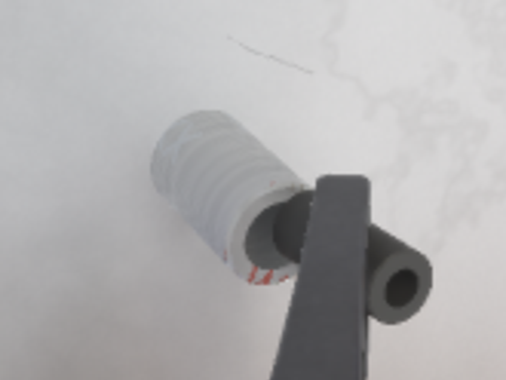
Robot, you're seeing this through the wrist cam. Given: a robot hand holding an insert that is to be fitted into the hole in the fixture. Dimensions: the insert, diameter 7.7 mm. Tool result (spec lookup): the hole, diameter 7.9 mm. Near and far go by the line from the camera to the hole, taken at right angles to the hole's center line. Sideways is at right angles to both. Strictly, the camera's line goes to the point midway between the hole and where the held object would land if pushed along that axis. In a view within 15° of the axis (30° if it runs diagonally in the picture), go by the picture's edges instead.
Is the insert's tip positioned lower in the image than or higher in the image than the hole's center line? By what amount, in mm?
2.6 mm higher
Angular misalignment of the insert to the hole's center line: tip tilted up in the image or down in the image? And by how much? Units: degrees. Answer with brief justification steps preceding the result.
Tip at [304, 225]
10 mm back along its center line: [358, 260]
If it were straight, that would be at [352, 270]
The difference has a component of 11.4 px up in the image
At about 10.18 px/mm, that's 11.4 / 10.18 = 1.1 mm
Its back end leans asin(1.1 / 10) = 6° that way, so its tip points down in the image
=> 6° down
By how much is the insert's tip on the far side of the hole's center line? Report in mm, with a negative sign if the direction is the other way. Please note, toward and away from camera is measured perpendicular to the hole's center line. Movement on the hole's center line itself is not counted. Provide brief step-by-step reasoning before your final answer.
Tip at [304, 225], hole at [278, 235]
Gap along the axis ≈ 0.5 mm
Pushed straight in, it lands at [301, 222]
Its miss has a component of 7.5 px farther from the camera
Scale that way ≈ 7.42 px/mm
Offset = 7.5 / 7.42 = 1.0 mm
=> 1.0
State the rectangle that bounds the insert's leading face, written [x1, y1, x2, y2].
[272, 189, 335, 260]
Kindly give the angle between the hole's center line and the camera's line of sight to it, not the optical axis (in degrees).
40
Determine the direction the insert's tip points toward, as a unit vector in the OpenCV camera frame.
[-0.56, -0.32, 0.76]
